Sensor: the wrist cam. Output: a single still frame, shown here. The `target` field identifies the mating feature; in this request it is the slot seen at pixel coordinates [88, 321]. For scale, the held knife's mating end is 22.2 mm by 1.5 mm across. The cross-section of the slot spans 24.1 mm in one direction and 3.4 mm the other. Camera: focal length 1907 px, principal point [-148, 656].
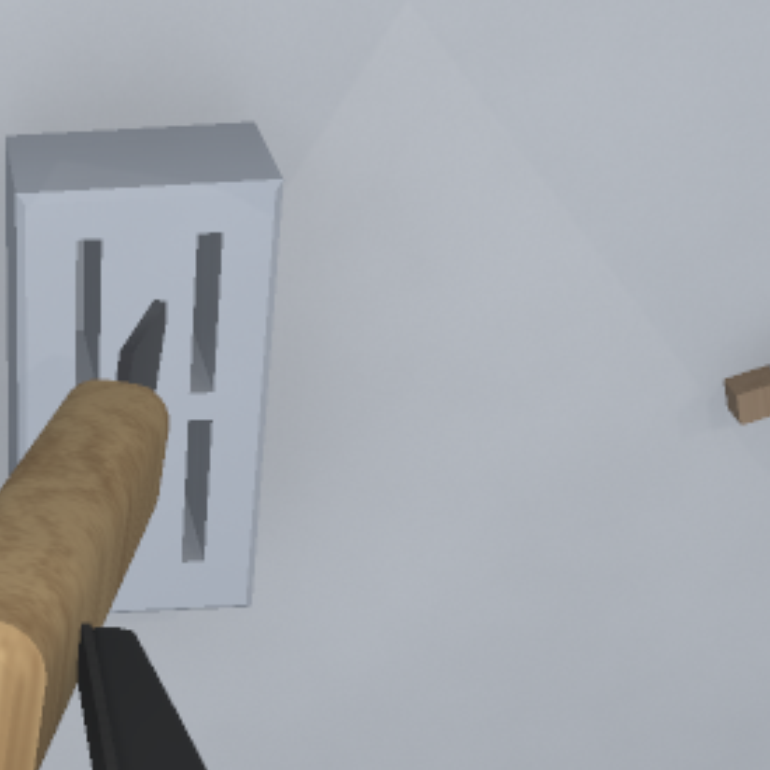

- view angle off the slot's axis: 26 degrees
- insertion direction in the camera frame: [0.00, -0.57, 0.82]
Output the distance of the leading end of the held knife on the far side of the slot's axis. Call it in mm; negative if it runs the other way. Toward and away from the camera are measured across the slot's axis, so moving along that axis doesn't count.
-0.8
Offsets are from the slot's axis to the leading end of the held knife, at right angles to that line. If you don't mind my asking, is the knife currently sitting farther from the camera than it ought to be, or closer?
closer
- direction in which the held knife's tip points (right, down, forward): [0.27, -0.36, 0.89]
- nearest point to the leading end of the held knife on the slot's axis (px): [104, 393]
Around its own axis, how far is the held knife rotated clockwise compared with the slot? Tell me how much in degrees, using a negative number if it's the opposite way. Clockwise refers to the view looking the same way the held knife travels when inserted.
6
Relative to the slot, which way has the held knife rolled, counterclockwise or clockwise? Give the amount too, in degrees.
clockwise, 6 degrees
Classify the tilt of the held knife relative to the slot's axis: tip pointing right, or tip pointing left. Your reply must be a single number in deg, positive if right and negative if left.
11
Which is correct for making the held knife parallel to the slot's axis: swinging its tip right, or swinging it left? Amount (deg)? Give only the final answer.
left, 11 degrees
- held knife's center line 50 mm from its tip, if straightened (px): [216, 583]
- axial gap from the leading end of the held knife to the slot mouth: 21.7 mm
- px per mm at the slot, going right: 7.3
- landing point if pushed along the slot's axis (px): [135, 302]
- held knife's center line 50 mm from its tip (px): [94, 481]
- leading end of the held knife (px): [155, 373]
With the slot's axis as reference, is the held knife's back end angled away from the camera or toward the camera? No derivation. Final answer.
toward
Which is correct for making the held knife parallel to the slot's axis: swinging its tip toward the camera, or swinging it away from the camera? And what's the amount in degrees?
toward, 17 degrees
